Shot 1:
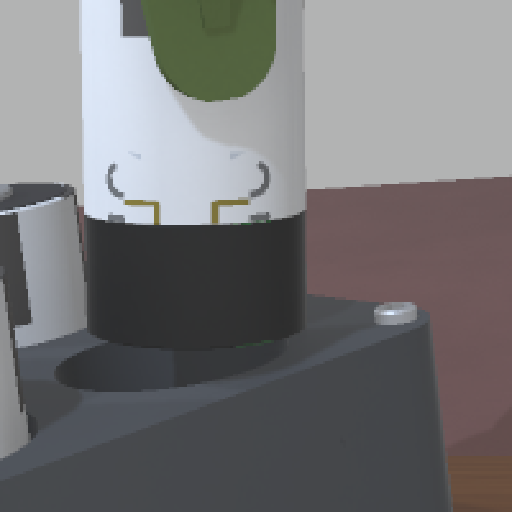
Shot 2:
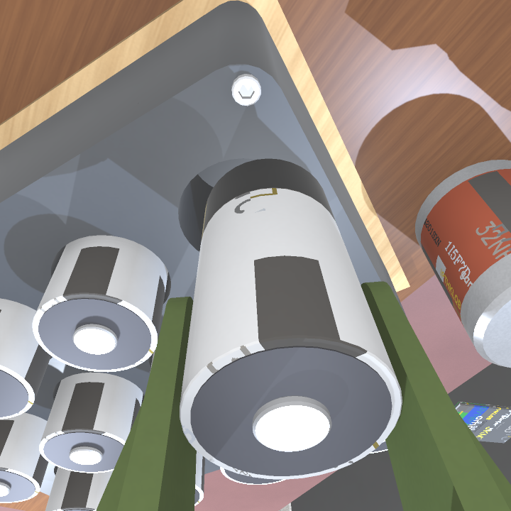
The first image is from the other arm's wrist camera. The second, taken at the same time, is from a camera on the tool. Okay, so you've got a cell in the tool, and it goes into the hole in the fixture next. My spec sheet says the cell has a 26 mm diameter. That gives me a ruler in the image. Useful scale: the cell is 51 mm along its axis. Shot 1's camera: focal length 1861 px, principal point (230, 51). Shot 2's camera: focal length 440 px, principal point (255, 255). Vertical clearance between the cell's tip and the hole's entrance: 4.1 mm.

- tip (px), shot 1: (197, 328)
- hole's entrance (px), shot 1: (171, 356)
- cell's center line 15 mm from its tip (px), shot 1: (195, 201)
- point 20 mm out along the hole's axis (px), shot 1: (150, 193)
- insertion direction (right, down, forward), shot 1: [0.12, 0.99, 0.09]
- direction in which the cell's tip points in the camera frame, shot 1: [0.02, 1.00, 0.05]
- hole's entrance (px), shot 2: (242, 216)
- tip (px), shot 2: (266, 216)
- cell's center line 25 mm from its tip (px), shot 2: (275, 288)
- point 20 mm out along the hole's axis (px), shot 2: (245, 277)
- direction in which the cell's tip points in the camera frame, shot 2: [-0.04, -0.55, 0.84]
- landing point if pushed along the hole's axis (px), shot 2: (265, 205)
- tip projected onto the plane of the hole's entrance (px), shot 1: (201, 362)
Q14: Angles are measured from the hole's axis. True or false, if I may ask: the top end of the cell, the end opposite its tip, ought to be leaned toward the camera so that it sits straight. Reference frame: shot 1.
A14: True
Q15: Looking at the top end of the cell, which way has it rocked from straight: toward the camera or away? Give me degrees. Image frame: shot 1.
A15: Away from the camera, 2°
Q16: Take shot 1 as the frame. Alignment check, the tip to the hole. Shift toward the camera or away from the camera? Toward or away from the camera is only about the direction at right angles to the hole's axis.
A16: away
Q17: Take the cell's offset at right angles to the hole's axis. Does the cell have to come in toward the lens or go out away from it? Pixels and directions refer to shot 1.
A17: out
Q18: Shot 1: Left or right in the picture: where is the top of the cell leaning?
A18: Right
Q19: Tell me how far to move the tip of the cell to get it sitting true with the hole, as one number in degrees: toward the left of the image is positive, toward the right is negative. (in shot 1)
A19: -6°
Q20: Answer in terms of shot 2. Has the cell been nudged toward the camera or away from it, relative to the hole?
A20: Toward it
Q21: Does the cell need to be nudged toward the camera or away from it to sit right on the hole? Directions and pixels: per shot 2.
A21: Away from it
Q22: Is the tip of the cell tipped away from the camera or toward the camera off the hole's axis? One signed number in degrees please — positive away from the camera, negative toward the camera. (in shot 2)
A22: +7
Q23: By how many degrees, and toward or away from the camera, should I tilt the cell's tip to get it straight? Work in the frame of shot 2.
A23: 7 degrees, toward the camera.
